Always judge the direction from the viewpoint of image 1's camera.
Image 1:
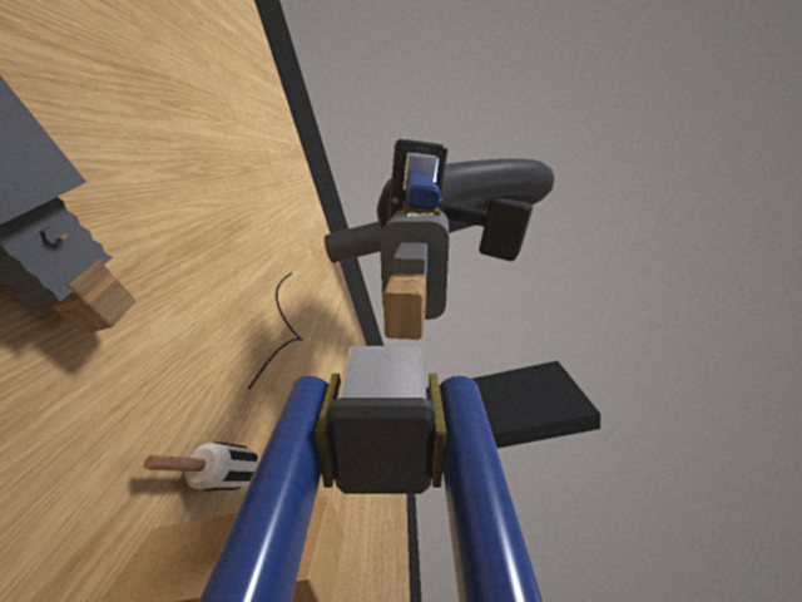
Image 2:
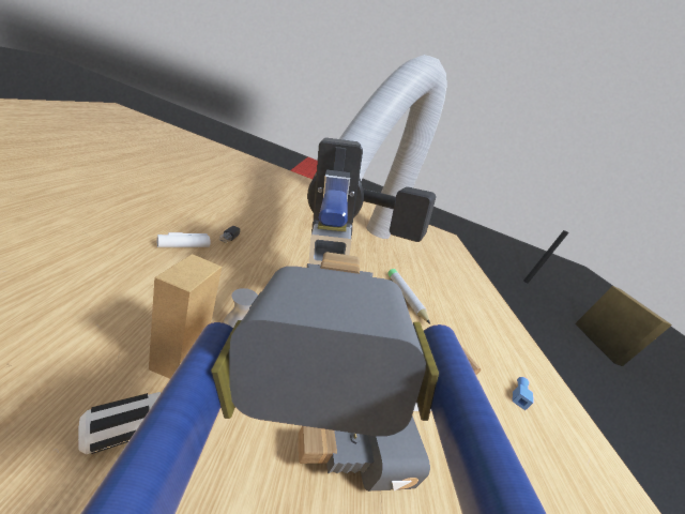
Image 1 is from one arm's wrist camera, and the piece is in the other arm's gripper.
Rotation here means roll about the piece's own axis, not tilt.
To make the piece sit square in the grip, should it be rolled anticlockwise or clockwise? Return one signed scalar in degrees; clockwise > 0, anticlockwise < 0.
7
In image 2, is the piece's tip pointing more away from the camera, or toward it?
away
